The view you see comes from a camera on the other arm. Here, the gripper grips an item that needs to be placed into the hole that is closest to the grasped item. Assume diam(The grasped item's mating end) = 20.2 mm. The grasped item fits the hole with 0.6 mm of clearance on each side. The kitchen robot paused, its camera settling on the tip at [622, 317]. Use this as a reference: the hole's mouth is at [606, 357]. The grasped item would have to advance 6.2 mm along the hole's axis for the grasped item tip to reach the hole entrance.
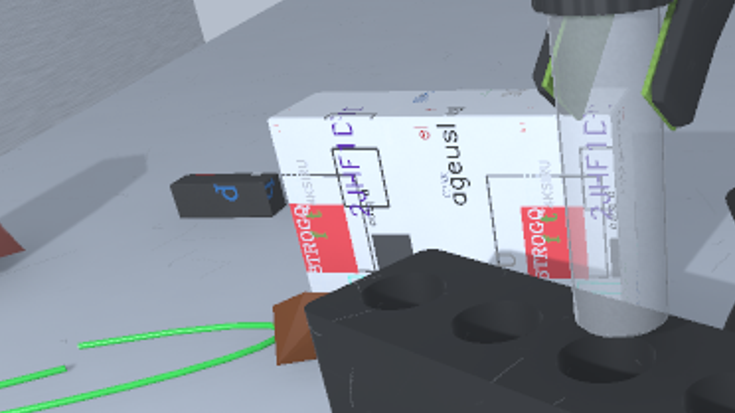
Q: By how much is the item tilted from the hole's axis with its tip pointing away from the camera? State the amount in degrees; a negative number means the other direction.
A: 0
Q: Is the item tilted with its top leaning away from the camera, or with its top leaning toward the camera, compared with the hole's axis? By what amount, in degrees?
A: 0 degrees
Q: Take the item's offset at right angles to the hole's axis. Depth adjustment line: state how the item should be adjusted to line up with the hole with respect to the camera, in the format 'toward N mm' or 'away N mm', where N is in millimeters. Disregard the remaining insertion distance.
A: toward 6 mm
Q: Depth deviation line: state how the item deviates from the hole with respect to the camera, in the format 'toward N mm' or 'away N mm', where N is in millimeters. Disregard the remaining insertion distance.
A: away 6 mm
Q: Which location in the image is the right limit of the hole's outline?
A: [656, 353]
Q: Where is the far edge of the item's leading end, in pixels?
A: [620, 299]
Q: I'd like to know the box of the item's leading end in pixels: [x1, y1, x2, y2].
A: [580, 298, 664, 337]
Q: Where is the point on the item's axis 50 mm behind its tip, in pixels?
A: [607, 76]
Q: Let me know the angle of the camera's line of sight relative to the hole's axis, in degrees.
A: 60 degrees
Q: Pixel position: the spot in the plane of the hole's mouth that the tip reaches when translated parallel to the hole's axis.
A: [623, 342]
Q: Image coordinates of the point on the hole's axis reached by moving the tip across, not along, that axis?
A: [604, 331]
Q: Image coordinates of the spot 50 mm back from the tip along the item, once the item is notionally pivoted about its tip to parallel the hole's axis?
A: [607, 76]
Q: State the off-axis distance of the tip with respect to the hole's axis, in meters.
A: 0.007 m
